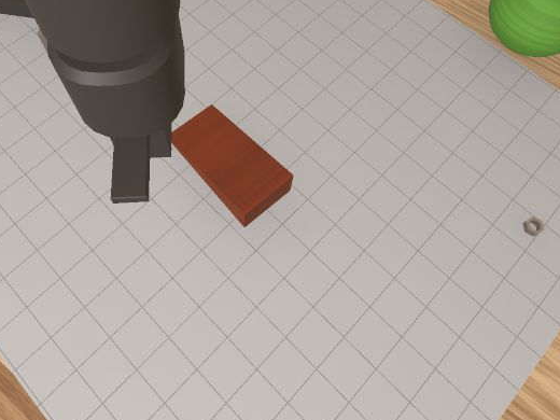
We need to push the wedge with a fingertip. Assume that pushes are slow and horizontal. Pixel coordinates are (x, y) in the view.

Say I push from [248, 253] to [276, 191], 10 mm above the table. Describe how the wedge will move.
It slides, and turns counterclockwise by about 25° (seen from above).
